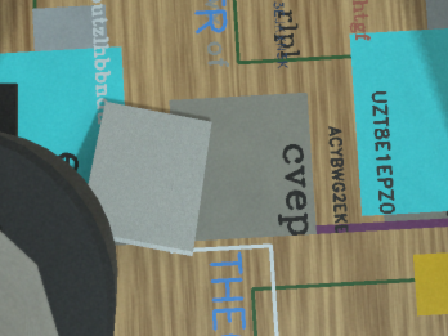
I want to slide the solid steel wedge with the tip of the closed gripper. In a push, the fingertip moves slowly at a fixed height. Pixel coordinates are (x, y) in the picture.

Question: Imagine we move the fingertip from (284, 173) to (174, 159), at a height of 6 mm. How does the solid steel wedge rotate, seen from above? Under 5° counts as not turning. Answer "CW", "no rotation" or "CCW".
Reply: CCW
